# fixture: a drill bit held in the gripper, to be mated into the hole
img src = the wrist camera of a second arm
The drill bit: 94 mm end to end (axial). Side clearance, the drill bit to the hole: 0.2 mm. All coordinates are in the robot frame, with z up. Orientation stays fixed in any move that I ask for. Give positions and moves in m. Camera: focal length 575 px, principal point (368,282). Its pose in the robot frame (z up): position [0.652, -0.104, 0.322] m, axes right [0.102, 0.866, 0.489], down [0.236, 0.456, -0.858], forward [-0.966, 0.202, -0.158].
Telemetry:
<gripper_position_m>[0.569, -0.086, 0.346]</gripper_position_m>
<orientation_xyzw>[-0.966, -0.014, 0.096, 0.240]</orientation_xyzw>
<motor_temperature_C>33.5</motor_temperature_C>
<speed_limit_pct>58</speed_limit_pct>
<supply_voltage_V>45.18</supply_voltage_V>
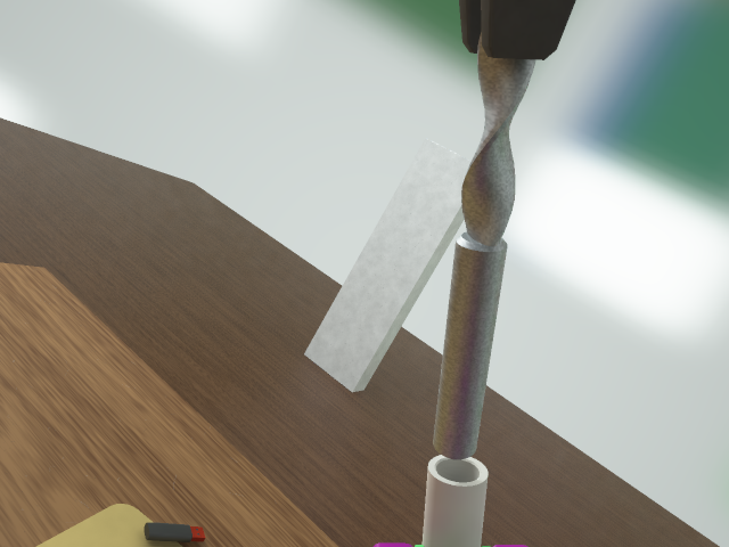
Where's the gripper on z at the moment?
0.346 m
